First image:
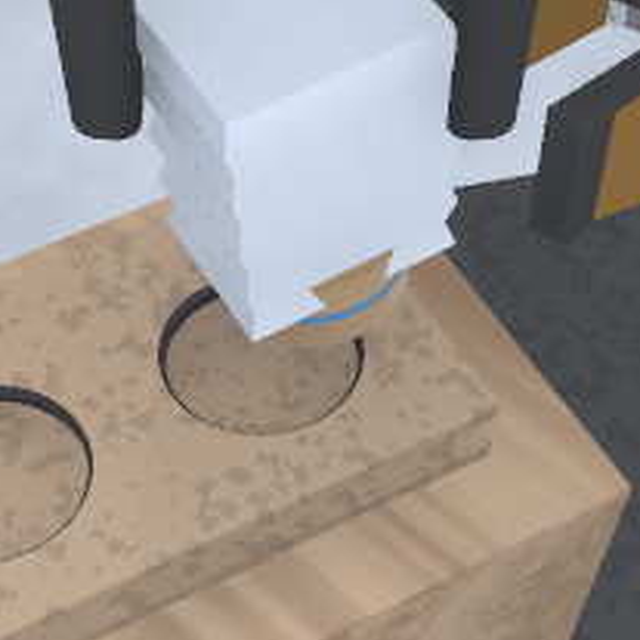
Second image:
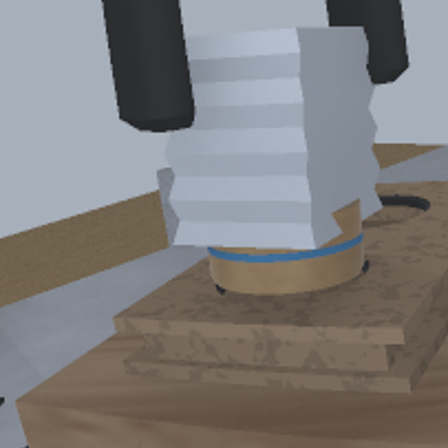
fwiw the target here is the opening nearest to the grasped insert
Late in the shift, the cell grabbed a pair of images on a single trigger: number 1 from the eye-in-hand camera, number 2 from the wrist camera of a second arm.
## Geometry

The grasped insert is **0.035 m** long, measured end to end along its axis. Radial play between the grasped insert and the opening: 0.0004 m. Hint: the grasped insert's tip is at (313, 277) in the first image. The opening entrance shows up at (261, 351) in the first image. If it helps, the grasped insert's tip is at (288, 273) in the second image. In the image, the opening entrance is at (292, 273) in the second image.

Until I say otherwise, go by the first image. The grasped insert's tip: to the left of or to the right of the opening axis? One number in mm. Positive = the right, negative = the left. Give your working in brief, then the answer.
Tip at (313, 277), opening at (261, 351)
Gap along the axis ≈ 3.5 mm
Pushed straight in, it lands at (312, 298)
Its miss has a component of 52.0 px to the right
Scale that way ≈ 8.17 px/mm
Offset = 52.0 / 8.17 = 6.4 mm
=> 6.4

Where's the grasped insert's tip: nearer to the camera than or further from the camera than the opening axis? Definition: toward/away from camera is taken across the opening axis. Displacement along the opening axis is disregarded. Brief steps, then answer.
The first image: tip at (313, 277), opening at (261, 351)
The second image: tip at (288, 273), opening at (292, 273)
Let g be the gap along the axis, d the offset away from the first image's camera, and s the offset to the right in the first image
s ≈ 6.4 mm
In the first image it looks 8.5 mm out along the axis: 0.65 g + 0.76 d - 0.02 s = 8.5
In the second image it looks 0.2 mm out along the axis: 0.95 g - 0.25 d - 0.17 s = 0.2
Solving: g = 3.5 mm, d = 8.3 mm
=> Further
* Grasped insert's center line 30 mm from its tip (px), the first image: (293, 60)
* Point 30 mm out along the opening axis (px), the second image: (264, 87)
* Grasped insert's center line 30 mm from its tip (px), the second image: (271, 68)
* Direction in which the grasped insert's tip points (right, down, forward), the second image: [0.06, 0.99, 0.09]
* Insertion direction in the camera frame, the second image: [0.11, 0.98, 0.15]
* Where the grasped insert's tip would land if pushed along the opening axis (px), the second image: (291, 295)

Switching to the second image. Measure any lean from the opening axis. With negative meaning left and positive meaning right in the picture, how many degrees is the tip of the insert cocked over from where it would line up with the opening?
-4°

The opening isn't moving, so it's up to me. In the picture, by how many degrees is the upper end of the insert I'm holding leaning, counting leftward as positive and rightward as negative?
-4°

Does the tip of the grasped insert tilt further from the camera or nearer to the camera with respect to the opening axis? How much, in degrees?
Nearer, 3 degrees

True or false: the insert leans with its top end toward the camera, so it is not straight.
False
